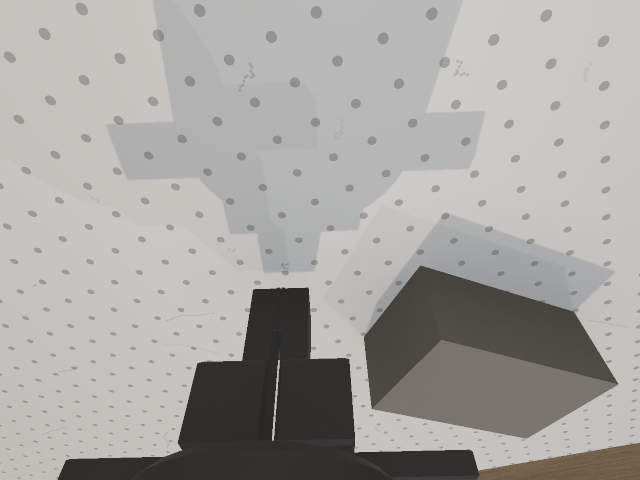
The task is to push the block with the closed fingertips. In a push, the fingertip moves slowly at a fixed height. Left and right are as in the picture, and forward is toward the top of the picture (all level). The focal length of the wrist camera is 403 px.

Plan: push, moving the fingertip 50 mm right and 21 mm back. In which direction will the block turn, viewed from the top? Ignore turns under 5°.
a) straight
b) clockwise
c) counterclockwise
a

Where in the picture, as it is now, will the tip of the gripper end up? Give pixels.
(424, 339)
